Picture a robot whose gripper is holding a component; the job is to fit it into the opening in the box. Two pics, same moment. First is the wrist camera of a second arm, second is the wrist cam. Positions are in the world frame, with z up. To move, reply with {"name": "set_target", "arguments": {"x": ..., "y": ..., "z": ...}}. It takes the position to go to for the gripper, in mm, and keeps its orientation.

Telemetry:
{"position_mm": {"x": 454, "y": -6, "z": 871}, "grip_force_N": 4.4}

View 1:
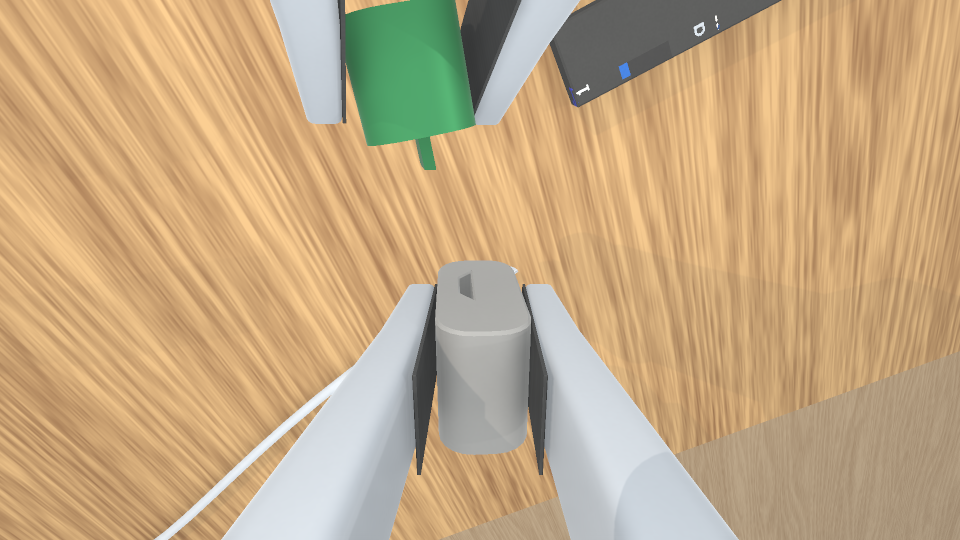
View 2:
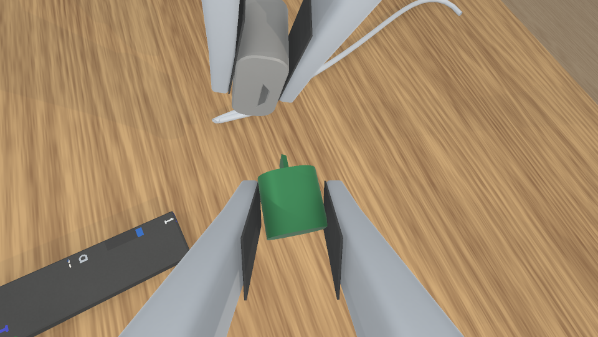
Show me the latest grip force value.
4.4 N

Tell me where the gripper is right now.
{"x": 454, "y": -6, "z": 871}

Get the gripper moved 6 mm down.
{"name": "set_target", "arguments": {"x": 454, "y": -6, "z": 865}}
